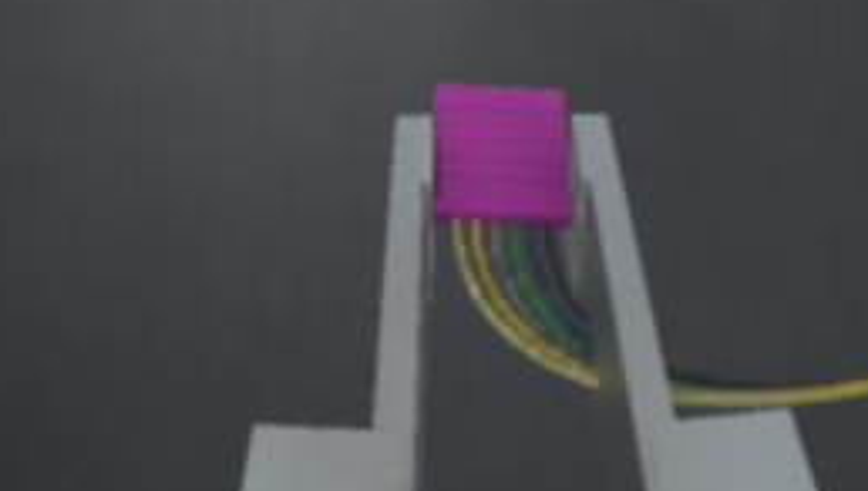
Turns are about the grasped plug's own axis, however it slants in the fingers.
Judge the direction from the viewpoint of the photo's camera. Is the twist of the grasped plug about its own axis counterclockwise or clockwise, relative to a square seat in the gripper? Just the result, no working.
Clockwise
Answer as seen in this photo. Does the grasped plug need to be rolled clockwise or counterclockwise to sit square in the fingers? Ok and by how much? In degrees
9 deg counterclockwise
